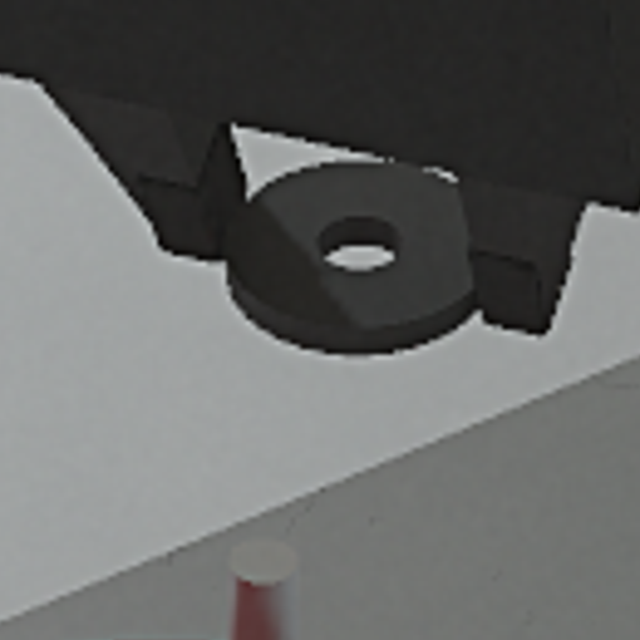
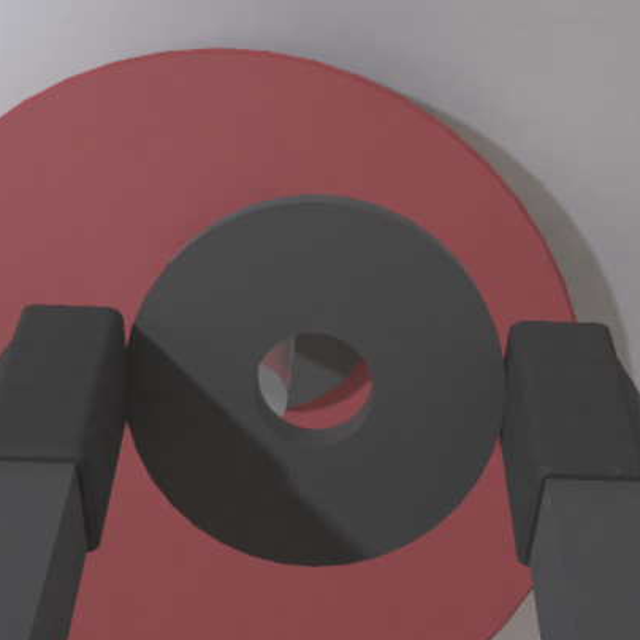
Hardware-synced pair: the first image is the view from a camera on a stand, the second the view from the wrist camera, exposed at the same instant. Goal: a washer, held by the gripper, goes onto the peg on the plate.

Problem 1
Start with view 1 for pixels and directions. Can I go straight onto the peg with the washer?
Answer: Not yet. Shift the washer 11.6 mm to the left and 9.9 mm toward the viewer. Then guide it straight on.
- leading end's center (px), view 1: (360, 272)
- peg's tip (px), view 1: (263, 560)
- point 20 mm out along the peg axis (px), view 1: (261, 428)
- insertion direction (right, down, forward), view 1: [-0.02, 0.68, 0.73]
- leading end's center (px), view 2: (315, 374)
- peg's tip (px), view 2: (251, 398)
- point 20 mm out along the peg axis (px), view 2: (237, 456)
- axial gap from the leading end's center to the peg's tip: 35.3 mm
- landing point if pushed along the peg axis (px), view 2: (320, 290)
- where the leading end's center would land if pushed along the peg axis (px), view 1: (358, 508)
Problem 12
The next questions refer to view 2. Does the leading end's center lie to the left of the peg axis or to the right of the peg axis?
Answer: right
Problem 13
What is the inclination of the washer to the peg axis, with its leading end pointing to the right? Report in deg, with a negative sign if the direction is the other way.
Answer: 1
